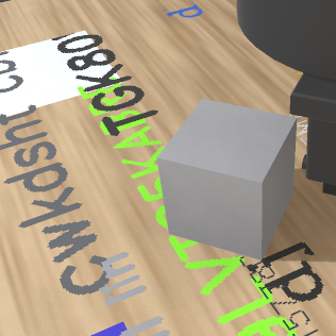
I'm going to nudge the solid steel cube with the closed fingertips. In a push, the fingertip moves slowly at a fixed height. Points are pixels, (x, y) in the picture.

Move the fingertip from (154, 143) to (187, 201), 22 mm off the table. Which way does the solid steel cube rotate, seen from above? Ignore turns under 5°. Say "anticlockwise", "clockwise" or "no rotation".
anticlockwise
